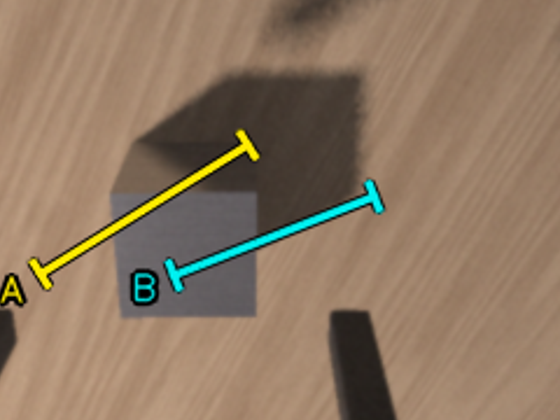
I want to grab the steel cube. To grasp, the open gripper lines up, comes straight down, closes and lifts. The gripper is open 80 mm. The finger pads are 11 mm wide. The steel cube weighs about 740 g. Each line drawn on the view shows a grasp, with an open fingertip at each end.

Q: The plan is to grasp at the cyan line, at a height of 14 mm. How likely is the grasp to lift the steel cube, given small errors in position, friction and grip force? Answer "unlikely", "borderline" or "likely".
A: unlikely
